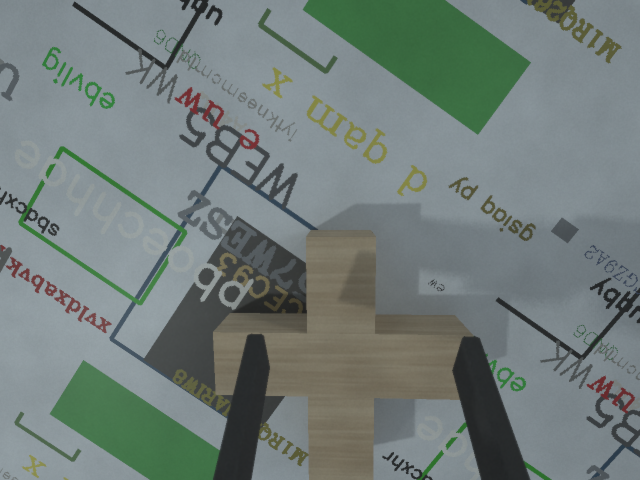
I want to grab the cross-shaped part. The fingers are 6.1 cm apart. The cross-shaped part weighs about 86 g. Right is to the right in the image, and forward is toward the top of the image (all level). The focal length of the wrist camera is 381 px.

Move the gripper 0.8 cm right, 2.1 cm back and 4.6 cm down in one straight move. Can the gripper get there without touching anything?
No.
